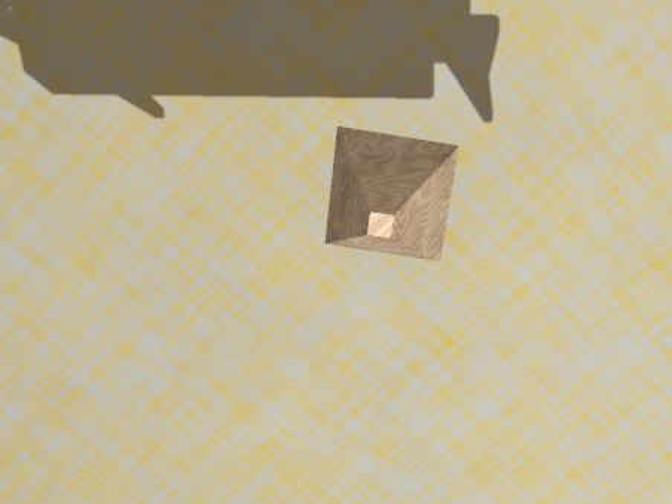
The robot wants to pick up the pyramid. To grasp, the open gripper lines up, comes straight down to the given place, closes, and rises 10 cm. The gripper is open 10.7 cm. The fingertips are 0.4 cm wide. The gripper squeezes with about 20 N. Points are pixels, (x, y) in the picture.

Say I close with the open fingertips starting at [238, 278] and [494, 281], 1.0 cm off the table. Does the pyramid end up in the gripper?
No
